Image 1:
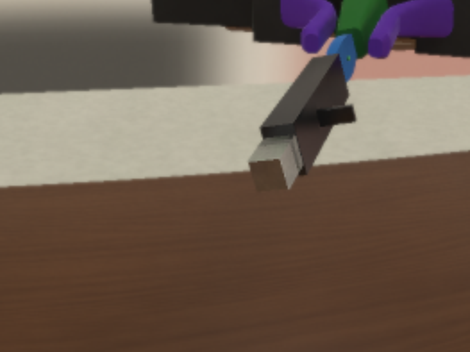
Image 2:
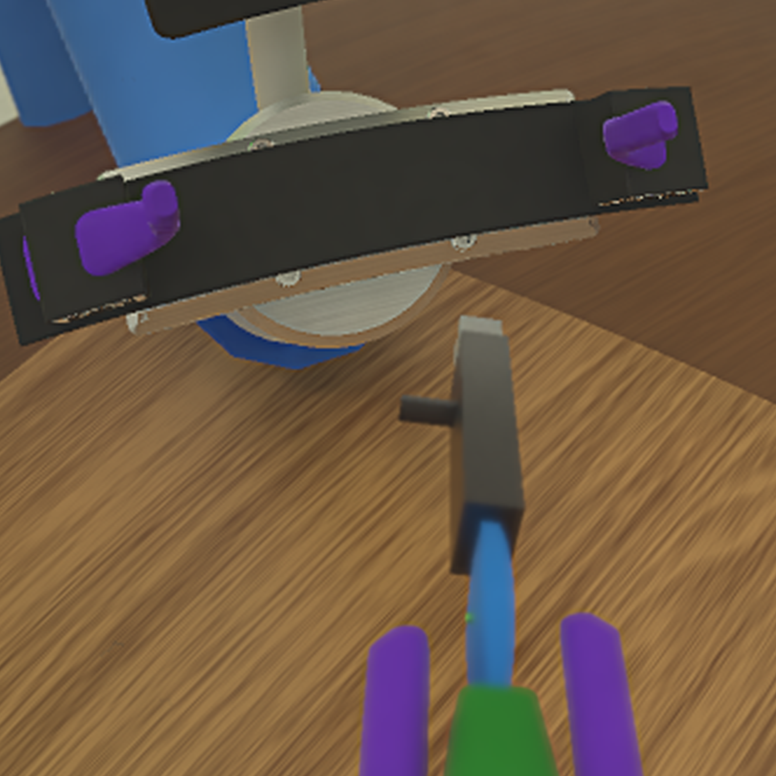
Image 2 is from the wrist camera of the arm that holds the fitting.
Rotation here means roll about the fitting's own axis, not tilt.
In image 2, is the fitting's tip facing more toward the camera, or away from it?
Away
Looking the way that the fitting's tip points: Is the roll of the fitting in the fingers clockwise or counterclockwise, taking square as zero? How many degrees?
Clockwise, 14°
